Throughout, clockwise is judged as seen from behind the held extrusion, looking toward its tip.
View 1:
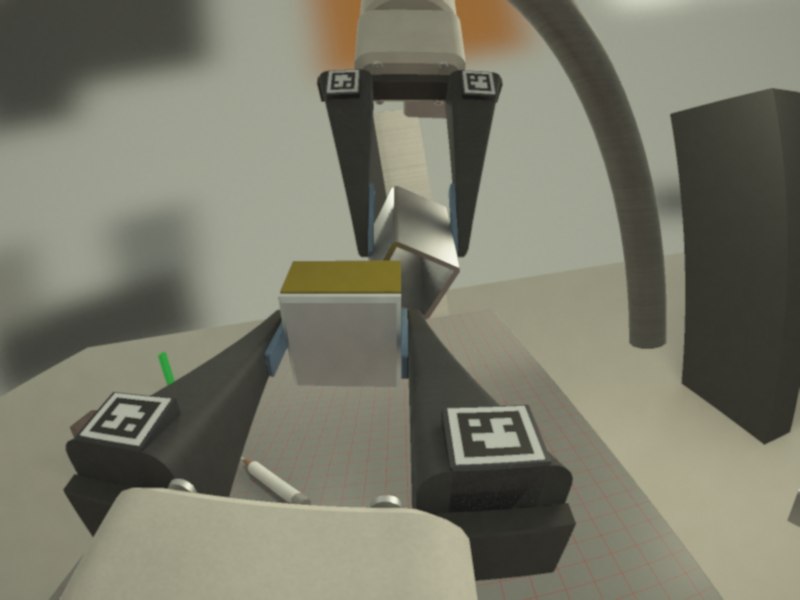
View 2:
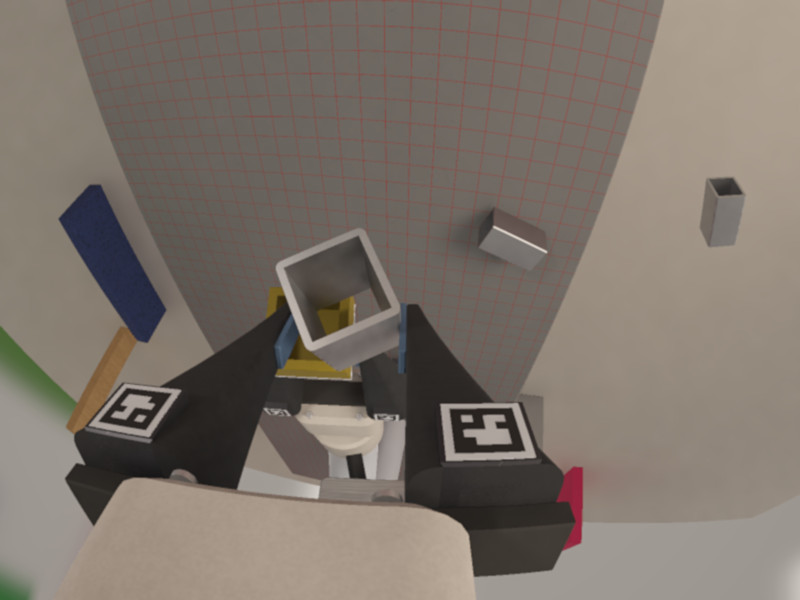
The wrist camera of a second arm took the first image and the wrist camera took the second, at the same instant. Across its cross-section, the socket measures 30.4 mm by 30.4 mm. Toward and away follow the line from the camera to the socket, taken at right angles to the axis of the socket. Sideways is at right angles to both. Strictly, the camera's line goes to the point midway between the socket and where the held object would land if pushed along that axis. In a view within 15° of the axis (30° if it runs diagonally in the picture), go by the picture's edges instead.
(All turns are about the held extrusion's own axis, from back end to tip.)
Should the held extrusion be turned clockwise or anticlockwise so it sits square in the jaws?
clockwise

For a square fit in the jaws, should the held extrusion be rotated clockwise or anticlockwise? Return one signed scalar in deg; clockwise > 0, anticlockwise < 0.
25.4
